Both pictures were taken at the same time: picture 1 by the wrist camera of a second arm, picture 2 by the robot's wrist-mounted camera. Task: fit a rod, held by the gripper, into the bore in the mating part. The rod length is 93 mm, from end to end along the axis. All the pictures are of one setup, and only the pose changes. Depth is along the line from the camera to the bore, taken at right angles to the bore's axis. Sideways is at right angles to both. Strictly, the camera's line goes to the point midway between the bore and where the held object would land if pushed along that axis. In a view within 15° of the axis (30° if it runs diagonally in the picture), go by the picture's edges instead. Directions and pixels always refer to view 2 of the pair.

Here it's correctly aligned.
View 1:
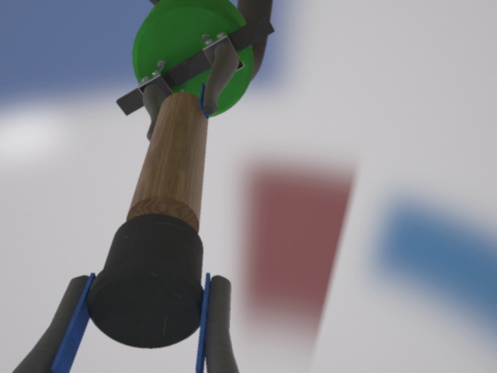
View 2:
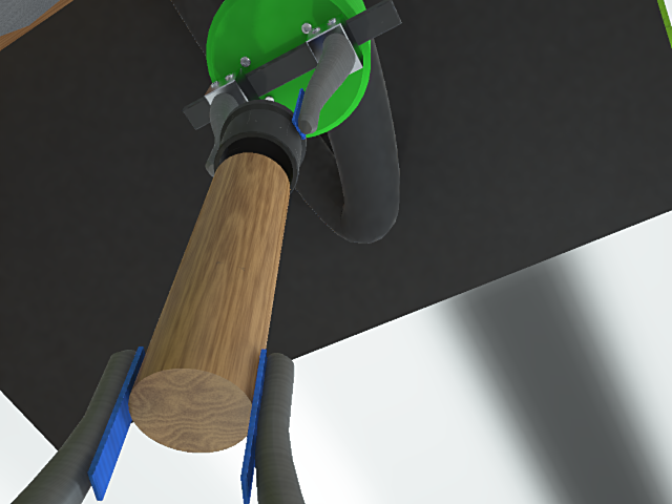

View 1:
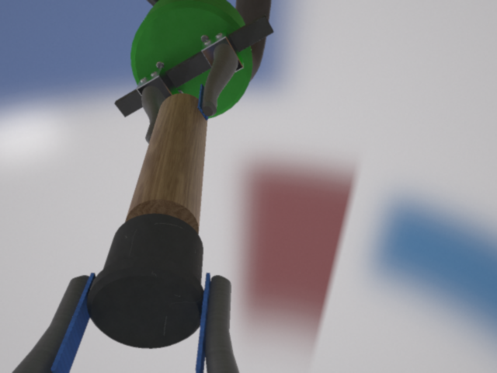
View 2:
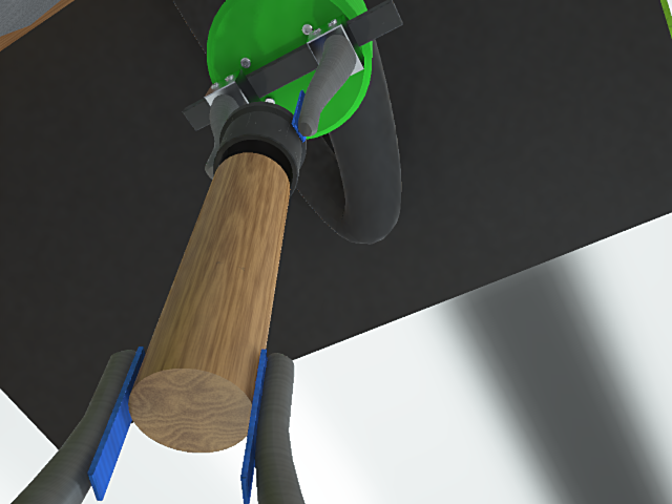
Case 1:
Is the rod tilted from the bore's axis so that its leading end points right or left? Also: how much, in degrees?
0 degrees
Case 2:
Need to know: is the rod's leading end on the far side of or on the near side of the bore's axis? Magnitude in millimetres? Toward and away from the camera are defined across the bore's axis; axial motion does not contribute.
0.1 mm to the near side
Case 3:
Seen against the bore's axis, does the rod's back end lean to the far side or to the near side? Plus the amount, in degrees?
0 degrees
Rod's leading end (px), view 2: (251, 187)
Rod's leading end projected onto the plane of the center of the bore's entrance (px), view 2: (255, 173)
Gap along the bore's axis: 9.8 mm

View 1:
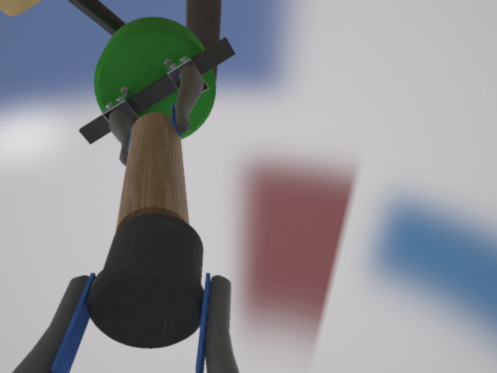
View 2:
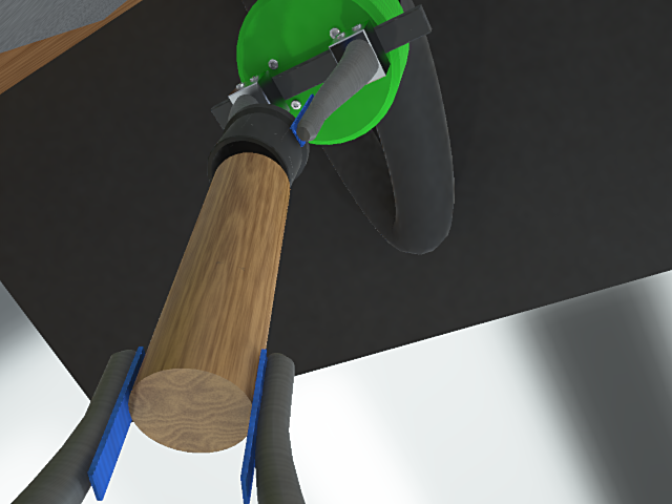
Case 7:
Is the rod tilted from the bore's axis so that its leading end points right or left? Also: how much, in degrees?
7 degrees left
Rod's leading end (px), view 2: (251, 187)
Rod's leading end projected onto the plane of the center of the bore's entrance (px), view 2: (257, 177)
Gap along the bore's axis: 7.4 mm

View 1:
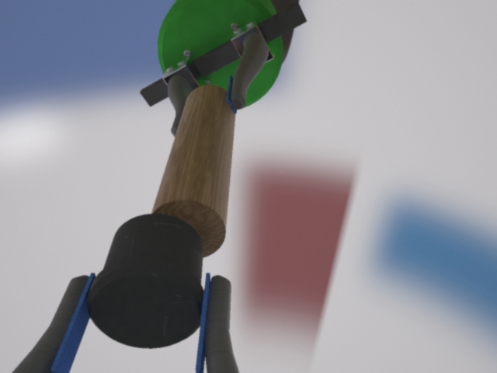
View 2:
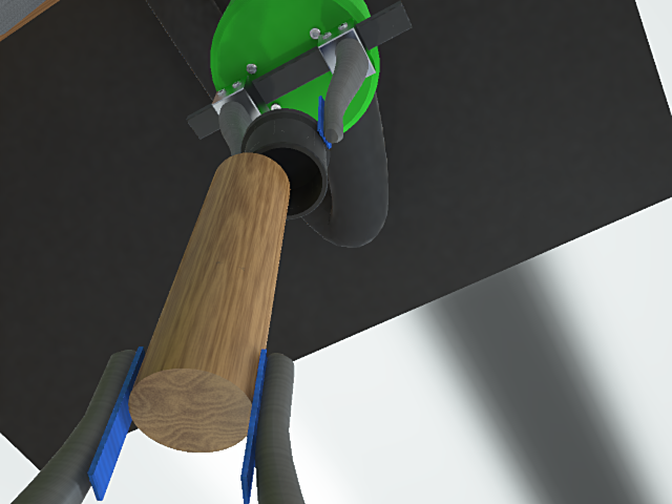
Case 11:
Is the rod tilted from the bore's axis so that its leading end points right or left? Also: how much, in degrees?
3 degrees right
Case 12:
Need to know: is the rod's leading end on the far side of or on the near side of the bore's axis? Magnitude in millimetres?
1.7 mm to the far side
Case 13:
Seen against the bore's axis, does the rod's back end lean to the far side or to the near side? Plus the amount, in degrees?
1 degree to the far side
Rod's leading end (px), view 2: (251, 187)
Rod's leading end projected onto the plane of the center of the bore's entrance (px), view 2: (252, 183)
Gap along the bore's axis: 2.7 mm

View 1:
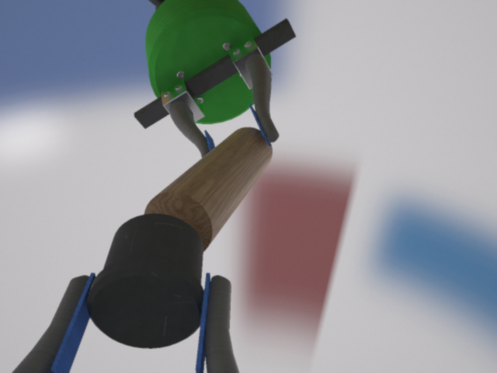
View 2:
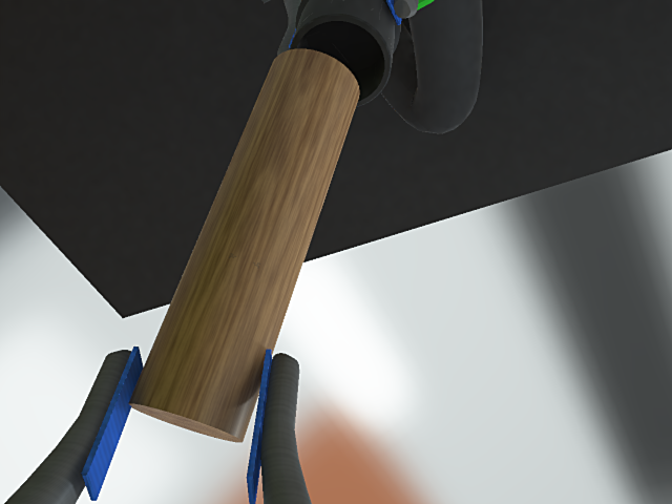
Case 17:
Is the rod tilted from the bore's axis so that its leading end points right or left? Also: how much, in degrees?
5 degrees right
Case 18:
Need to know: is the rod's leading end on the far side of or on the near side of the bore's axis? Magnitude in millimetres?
2.2 mm to the far side
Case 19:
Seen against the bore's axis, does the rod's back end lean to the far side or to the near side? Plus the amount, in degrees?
20 degrees to the far side
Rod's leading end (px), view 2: (315, 83)
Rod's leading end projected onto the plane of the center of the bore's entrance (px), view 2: (319, 66)
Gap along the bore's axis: 9.1 mm
